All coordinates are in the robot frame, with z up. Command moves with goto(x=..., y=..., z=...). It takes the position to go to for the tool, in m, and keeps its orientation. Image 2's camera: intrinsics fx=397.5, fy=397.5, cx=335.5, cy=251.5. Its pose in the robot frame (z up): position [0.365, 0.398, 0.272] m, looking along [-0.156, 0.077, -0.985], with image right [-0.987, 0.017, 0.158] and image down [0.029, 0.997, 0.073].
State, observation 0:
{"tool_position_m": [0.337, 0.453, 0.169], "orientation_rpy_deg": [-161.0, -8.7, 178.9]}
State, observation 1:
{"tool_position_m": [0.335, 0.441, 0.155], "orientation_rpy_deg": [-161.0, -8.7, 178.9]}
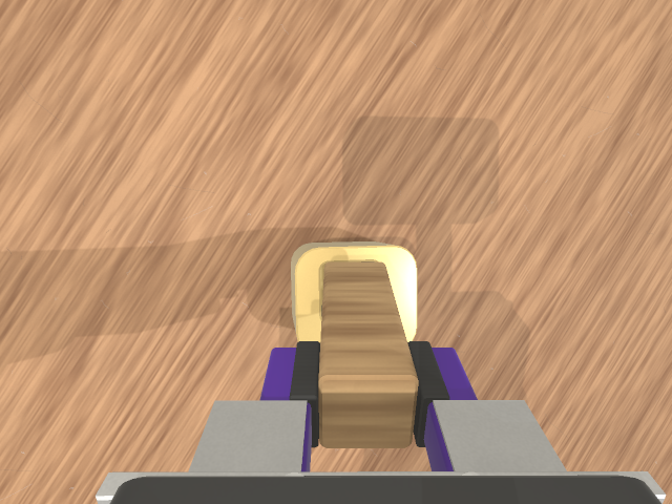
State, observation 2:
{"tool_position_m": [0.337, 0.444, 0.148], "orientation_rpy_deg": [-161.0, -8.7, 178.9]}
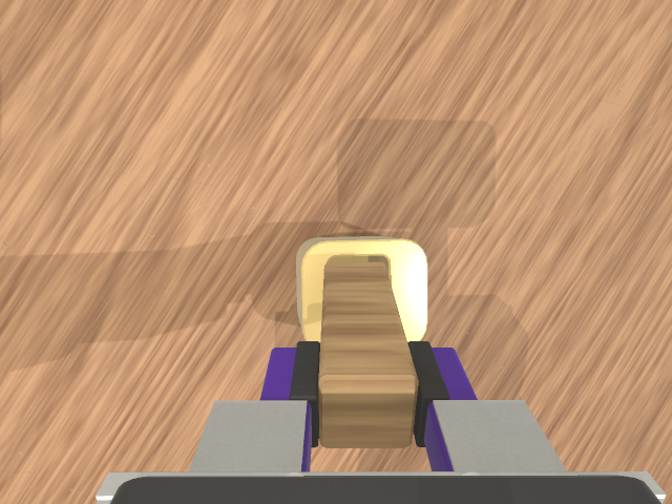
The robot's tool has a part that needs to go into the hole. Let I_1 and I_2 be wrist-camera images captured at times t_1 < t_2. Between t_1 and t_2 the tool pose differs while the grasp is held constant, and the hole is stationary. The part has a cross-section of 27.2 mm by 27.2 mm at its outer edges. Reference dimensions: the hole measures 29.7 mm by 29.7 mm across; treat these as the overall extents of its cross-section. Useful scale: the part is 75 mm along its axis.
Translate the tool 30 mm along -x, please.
goto(x=0.307, y=0.444, z=0.148)
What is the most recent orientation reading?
[-161.0, -8.7, 178.9]
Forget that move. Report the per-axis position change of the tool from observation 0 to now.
[0.000, -0.009, -0.021]
